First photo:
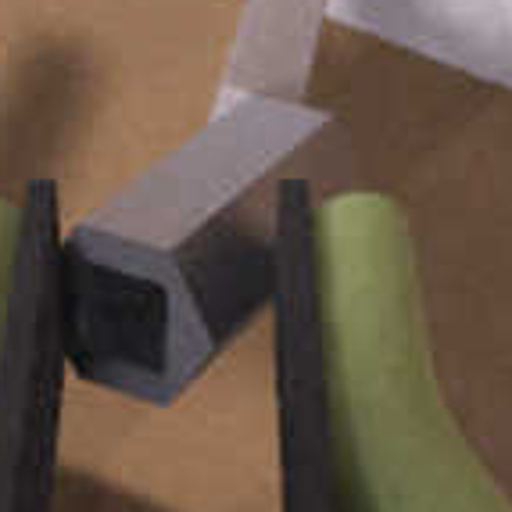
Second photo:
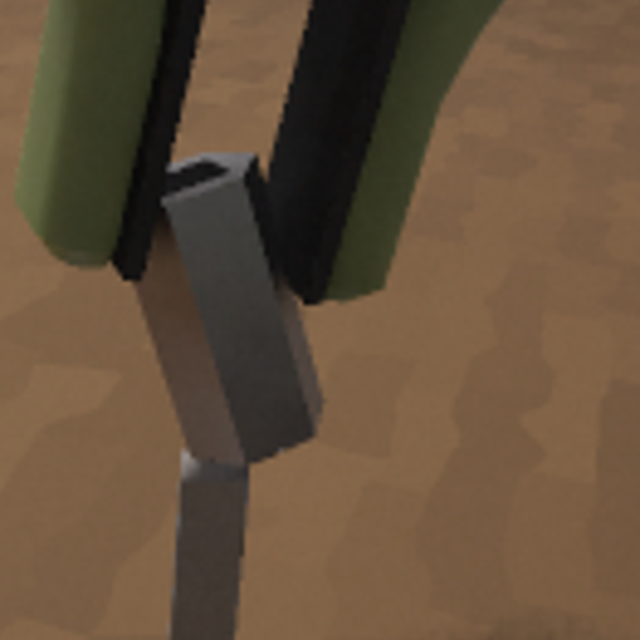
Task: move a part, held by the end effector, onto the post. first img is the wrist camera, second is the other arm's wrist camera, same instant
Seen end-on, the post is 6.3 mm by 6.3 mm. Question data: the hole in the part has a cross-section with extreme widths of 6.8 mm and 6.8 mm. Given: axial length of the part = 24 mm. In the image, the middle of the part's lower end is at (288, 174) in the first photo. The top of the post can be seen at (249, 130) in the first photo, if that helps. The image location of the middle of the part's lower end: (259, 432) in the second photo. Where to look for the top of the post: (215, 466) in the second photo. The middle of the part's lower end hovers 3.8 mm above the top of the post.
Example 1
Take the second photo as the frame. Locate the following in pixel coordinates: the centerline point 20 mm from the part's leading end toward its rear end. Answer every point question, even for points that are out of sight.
(197, 226)
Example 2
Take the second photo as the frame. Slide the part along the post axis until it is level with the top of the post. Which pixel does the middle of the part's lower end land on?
(255, 469)
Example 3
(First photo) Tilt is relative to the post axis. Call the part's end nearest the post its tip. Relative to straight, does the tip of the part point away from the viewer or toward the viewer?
away
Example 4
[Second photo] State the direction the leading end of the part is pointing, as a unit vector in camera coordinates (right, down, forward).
[0.25, 0.84, 0.48]
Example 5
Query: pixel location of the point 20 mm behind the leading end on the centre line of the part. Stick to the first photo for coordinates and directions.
(154, 288)
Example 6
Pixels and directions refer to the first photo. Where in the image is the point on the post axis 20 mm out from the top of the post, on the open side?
(207, 281)
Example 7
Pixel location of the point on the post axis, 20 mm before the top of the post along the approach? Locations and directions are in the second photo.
(232, 257)
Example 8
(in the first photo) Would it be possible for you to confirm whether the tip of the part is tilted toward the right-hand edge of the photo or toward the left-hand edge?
It is tilted toward the right-hand edge.
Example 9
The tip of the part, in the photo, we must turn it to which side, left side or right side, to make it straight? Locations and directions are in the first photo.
left
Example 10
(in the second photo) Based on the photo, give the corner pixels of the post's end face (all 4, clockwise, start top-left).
(181, 449), (248, 454), (250, 484), (180, 480)
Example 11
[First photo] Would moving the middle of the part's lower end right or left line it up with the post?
Left
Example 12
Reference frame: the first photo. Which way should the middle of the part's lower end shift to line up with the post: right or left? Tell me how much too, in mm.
Left, 3.7 mm
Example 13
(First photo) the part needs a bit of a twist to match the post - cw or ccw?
cw
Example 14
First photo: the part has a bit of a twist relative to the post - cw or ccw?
ccw
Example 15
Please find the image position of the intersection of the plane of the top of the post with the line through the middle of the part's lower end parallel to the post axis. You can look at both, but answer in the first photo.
(294, 148)
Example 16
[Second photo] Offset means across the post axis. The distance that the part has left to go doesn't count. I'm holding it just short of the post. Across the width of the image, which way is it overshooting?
To the right.
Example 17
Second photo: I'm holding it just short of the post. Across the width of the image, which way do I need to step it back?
To the left.
